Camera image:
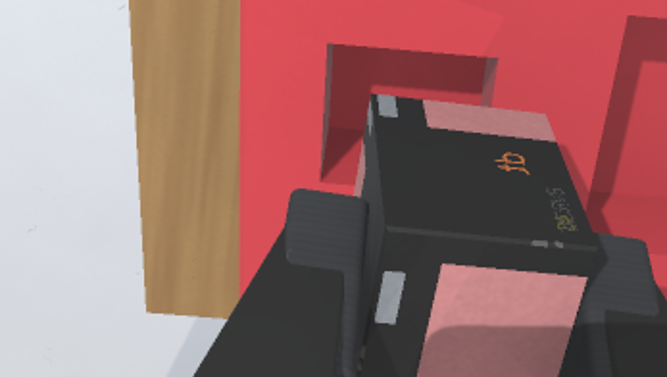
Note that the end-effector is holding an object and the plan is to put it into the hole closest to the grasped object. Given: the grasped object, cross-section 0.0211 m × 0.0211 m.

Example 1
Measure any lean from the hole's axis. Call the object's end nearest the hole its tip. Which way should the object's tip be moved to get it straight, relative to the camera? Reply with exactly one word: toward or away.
toward
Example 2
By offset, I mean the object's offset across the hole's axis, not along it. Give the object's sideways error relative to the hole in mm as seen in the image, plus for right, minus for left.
+4.9 mm
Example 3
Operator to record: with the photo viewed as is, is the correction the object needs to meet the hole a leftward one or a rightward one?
Leftward
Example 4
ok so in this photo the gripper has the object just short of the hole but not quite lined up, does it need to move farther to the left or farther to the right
farther to the left
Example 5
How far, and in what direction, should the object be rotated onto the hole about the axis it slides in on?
5 degrees counterclockwise
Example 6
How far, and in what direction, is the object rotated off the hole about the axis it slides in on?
5 degrees clockwise
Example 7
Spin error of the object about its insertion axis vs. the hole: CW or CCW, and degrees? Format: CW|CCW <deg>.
CW 5
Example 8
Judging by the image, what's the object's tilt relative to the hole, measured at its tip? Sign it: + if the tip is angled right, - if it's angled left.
-6°
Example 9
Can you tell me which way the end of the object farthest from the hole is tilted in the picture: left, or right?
Right
